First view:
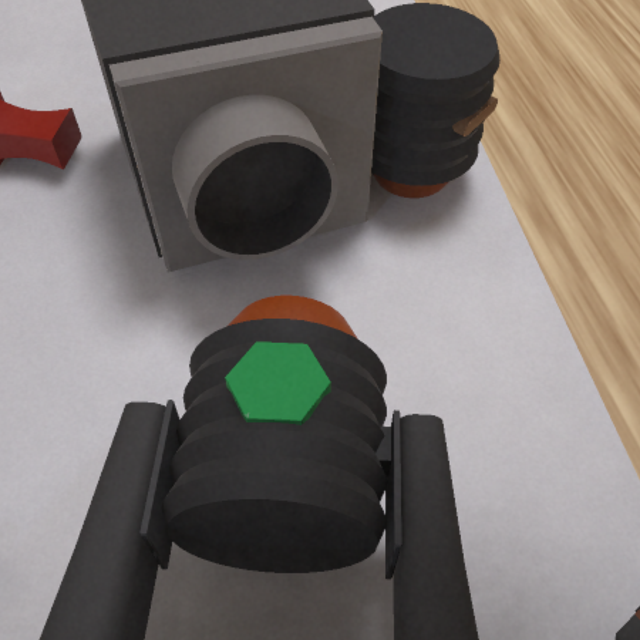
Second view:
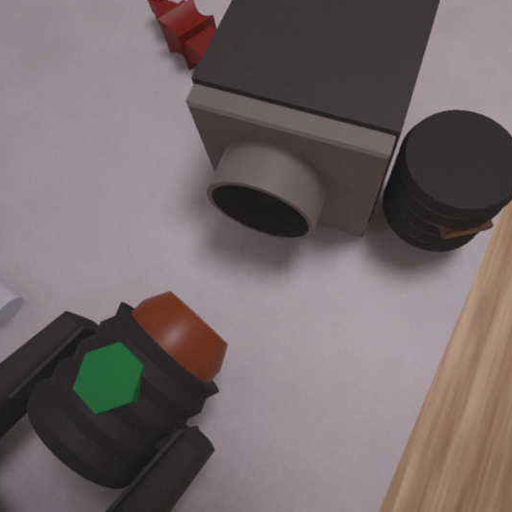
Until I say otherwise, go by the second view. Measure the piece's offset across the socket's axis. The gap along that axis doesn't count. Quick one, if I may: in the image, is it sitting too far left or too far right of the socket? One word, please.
left
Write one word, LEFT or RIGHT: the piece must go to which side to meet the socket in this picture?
RIGHT
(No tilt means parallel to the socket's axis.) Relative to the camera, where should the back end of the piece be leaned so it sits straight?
Toward the camera
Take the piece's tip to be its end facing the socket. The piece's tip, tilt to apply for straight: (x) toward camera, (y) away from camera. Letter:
y
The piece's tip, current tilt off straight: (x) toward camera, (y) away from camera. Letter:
x
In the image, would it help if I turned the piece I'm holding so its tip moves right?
No
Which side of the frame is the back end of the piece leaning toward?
Left
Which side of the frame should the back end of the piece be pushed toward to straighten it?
Right
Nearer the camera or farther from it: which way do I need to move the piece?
Nearer the camera.
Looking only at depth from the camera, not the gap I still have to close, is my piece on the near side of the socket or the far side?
It's on the far side.
